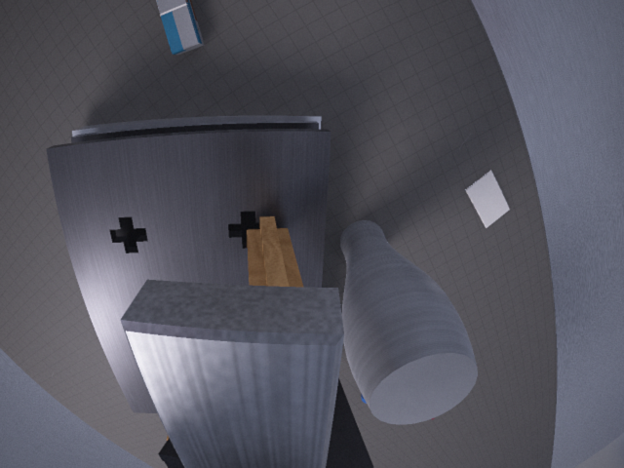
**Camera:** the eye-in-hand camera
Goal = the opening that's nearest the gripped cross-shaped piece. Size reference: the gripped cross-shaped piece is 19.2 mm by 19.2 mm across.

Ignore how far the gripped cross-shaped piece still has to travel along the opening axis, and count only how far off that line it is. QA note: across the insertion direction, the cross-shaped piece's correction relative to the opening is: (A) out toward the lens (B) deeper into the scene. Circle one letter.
A
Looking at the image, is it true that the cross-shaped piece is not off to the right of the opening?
No
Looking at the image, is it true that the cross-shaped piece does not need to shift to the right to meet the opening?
Yes
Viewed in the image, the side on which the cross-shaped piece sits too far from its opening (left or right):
Right
